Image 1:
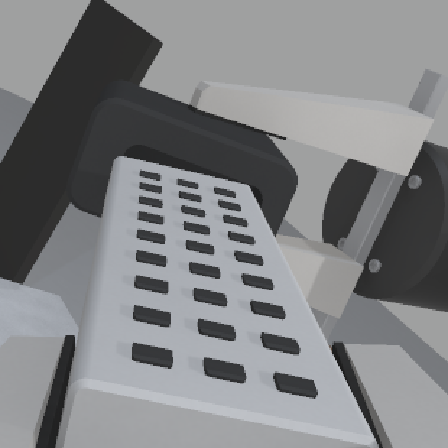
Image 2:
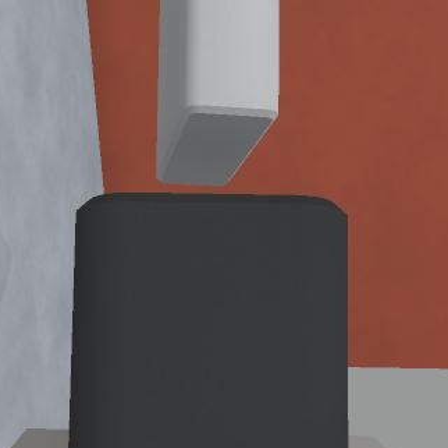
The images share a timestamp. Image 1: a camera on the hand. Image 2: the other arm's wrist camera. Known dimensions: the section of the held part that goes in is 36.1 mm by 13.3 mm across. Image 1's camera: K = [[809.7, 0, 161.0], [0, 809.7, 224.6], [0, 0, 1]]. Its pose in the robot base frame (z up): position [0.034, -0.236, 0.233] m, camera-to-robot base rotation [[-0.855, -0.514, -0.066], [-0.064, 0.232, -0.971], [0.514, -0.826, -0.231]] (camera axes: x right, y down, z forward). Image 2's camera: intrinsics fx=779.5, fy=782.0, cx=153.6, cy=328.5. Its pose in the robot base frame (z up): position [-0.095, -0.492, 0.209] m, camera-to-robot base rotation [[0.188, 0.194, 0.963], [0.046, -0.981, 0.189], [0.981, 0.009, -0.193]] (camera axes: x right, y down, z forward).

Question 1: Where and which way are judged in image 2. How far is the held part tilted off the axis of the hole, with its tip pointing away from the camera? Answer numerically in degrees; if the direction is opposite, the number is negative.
0.0
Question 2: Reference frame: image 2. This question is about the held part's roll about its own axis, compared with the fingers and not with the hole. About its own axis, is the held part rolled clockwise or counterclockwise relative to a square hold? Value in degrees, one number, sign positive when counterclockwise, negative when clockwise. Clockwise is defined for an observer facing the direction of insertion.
-12.3
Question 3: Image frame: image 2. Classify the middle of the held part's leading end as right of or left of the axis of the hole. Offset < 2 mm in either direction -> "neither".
Right
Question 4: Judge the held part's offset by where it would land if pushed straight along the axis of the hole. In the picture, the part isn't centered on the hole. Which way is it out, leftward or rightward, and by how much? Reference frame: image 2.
Rightward, 2.7 mm
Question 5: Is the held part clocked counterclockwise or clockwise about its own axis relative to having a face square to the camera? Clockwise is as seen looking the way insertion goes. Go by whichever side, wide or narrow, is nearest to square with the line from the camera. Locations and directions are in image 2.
Counterclockwise
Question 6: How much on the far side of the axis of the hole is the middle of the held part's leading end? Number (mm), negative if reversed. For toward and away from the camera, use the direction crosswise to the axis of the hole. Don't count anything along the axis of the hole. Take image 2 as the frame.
+4.5
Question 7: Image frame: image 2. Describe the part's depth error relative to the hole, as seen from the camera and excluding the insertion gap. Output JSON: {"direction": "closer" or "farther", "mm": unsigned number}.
{"direction": "farther", "mm": 4.5}
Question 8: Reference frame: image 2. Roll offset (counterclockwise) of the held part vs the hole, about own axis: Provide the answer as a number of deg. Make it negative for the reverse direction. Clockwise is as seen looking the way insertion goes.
+7.5
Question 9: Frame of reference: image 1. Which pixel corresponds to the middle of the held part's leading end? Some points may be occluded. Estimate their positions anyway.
(178, 194)
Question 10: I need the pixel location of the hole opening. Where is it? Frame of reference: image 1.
(187, 195)
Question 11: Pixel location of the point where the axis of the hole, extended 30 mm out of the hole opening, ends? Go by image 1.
(192, 226)
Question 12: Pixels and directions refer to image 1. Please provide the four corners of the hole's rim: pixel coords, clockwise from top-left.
(129, 139), (267, 191), (242, 249), (106, 200)
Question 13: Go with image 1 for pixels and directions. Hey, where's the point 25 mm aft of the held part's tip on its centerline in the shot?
(181, 221)
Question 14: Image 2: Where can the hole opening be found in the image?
(190, 241)
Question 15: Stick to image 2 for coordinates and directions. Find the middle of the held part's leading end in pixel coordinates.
(209, 154)
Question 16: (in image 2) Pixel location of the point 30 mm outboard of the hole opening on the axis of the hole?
(193, 49)
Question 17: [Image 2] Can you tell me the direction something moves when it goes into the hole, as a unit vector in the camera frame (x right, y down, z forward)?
[-0.02, 1.00, -0.10]
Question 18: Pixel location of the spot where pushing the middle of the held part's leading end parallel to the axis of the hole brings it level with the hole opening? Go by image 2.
(208, 247)
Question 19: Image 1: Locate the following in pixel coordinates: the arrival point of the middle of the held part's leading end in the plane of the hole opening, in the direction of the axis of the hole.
(176, 180)
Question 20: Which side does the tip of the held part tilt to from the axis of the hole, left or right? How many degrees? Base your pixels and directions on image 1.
0.0°
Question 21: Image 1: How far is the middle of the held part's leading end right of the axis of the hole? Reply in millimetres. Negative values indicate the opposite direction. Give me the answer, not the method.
-3.1
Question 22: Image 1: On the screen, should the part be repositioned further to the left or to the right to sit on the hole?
It should be repositioned further to the right.
